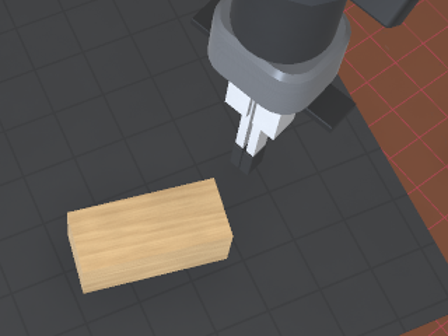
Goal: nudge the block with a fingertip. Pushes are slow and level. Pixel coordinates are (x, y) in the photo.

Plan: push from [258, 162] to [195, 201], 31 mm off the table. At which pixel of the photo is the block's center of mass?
[148, 236]

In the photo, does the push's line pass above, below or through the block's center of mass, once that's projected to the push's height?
Through it

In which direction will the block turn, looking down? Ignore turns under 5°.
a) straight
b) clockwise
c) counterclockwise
a
